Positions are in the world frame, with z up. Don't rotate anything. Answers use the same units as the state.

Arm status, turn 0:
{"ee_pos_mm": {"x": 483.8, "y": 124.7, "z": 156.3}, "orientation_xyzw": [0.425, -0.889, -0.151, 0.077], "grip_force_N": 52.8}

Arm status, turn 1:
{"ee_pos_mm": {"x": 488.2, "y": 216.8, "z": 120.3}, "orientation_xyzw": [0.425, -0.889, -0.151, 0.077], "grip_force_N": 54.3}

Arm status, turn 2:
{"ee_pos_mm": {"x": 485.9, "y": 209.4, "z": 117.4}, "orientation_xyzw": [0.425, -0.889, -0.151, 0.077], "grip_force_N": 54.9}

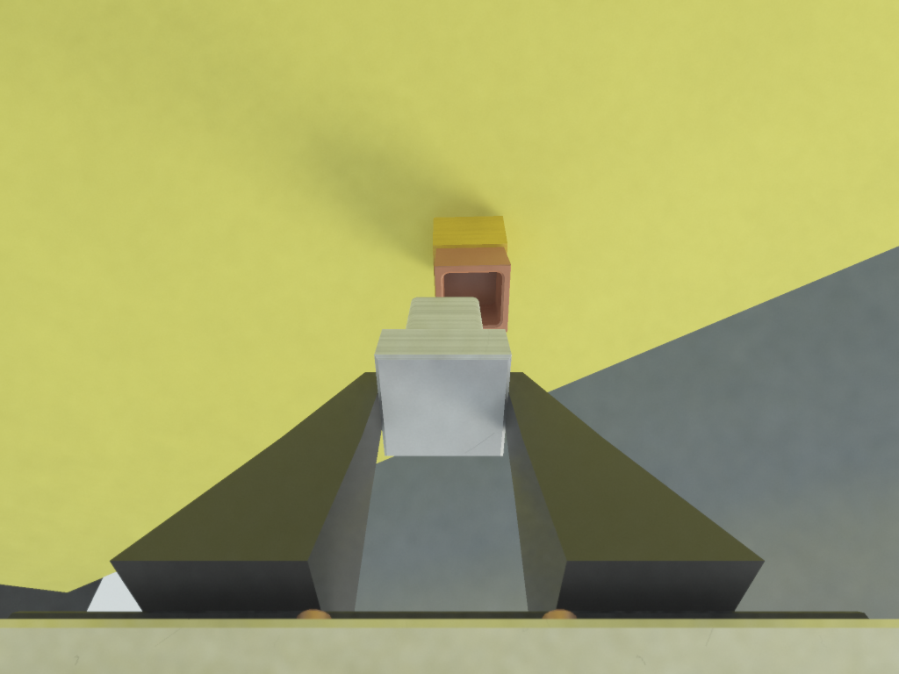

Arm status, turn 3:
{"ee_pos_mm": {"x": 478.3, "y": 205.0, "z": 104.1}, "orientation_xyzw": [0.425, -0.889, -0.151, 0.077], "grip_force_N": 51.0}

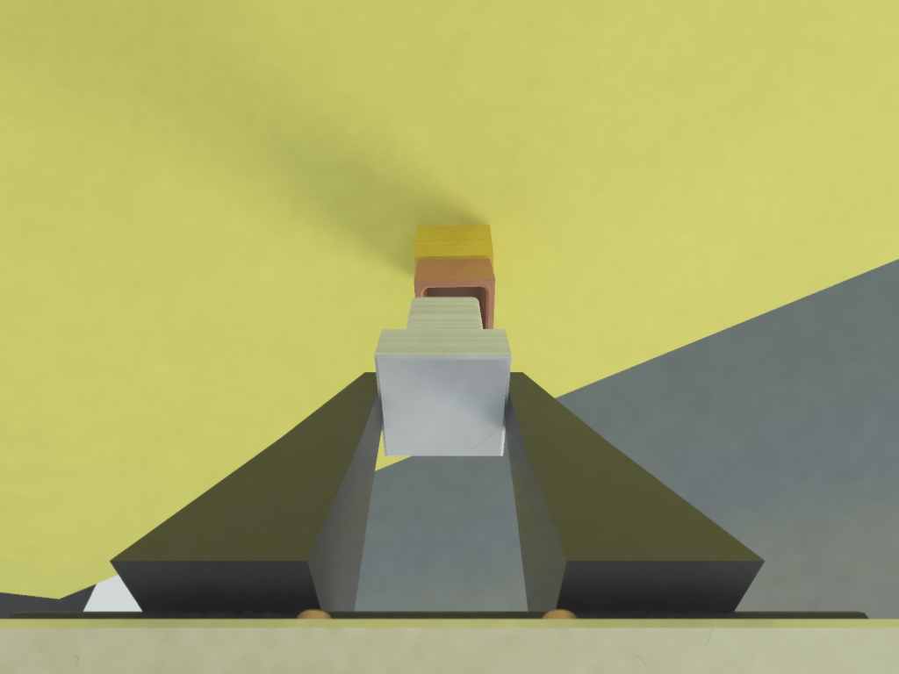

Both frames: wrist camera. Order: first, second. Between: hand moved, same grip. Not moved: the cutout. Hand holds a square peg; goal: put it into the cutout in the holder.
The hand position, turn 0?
{"x": 483.8, "y": 124.7, "z": 156.3}
